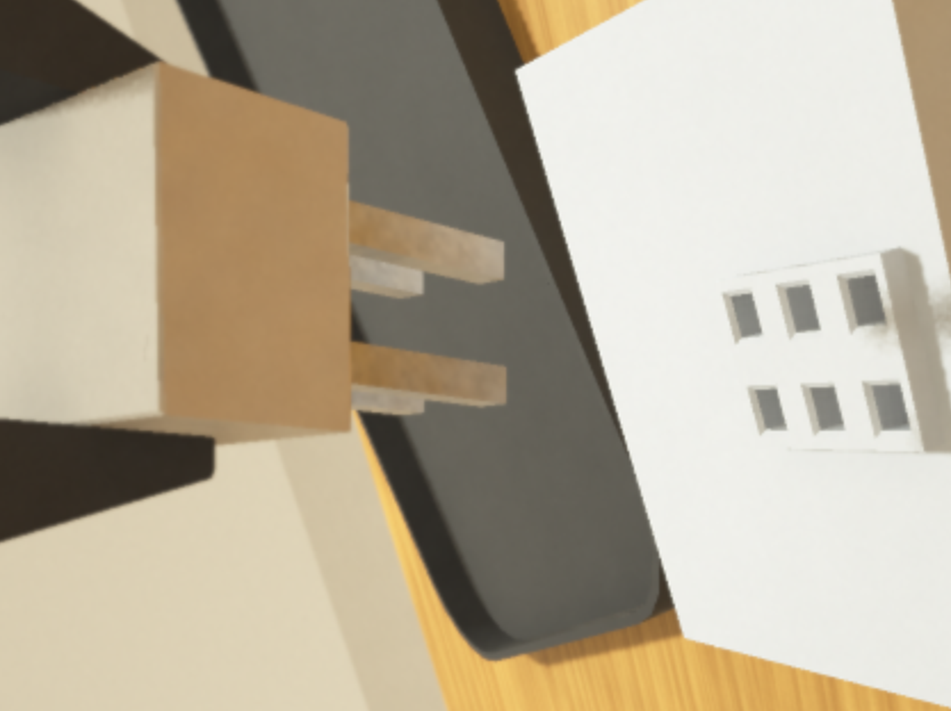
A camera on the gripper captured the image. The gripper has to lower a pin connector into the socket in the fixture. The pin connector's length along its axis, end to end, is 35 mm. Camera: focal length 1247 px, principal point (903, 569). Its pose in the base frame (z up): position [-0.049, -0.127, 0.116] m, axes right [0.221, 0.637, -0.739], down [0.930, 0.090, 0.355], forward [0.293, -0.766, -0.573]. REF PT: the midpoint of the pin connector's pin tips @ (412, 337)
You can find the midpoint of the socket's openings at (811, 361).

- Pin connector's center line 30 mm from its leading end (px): (97, 283)
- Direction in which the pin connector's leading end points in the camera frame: [0.52, -0.01, 0.85]
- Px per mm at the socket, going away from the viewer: 4.9
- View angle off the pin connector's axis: 53.3°
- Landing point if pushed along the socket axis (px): (733, 254)

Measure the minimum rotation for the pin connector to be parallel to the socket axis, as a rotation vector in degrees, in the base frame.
[19, 21, 0]

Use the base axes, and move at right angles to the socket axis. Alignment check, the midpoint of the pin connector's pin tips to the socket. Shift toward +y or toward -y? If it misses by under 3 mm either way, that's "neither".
+y

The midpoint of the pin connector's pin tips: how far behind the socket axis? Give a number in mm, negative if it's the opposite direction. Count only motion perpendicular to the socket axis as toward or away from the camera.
+9

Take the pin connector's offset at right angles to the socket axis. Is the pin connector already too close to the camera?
No

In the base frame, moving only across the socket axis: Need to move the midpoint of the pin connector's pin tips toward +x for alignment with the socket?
Yes

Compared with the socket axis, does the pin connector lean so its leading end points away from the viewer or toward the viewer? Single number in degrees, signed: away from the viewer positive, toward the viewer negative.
+22.0

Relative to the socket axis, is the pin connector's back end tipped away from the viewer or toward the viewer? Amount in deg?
Toward, 22.0°

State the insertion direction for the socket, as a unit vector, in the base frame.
[0.00, 0.00, -1.00]

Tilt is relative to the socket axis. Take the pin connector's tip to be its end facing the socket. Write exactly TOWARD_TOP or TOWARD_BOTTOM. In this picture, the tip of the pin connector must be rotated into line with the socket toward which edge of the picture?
TOWARD_TOP

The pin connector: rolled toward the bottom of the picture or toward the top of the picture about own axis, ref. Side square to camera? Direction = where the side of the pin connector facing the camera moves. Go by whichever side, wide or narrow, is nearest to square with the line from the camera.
Up
